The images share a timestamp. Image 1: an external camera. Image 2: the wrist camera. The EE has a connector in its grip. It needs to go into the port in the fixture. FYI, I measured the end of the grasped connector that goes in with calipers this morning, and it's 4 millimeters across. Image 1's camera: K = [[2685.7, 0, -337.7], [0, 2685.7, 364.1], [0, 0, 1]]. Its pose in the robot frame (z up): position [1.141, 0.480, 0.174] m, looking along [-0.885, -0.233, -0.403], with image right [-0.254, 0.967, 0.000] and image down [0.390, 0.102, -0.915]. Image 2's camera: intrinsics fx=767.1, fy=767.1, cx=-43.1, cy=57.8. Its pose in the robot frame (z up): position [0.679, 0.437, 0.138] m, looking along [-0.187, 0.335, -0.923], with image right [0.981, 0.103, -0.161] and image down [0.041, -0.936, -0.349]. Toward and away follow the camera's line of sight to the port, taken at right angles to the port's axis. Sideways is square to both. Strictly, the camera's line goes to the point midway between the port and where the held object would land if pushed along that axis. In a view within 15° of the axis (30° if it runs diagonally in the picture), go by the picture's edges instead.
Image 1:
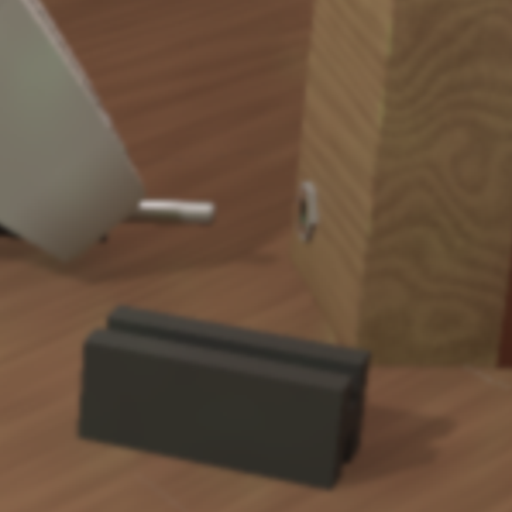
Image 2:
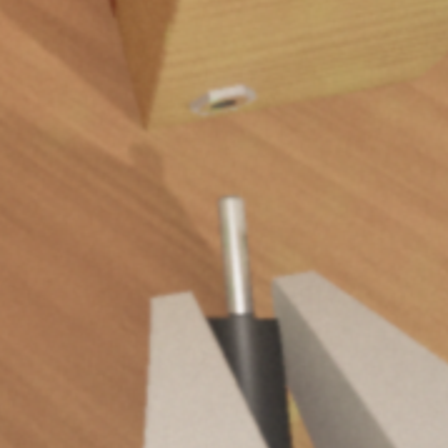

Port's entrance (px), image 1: [303, 211]
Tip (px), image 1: [214, 214]
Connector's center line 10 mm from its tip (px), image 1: [155, 212]
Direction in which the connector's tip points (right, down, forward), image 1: [0.98, 0.05, -0.17]
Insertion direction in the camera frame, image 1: [1.00, 0.00, 0.00]
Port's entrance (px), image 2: [223, 104]
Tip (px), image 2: [229, 196]
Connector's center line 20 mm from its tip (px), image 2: [242, 331]
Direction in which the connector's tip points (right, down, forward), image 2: [0.02, -0.95, 0.33]
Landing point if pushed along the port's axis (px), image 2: [205, 110]
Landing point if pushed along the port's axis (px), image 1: [299, 214]
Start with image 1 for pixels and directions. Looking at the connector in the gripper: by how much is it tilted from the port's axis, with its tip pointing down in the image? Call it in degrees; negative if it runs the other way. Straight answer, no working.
2
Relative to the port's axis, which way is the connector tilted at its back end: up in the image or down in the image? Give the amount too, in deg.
2° up
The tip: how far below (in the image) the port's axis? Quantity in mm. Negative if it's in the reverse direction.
0
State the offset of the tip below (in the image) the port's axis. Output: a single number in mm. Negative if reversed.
0
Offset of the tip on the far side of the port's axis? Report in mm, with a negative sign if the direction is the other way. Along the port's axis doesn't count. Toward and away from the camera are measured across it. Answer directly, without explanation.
3
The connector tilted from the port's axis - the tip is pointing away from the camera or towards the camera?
Towards
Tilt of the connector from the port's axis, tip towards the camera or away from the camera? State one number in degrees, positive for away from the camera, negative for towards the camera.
-10
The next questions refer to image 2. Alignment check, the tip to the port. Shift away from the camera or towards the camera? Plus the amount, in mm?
1 mm towards
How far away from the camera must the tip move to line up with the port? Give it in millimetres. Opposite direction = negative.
-1
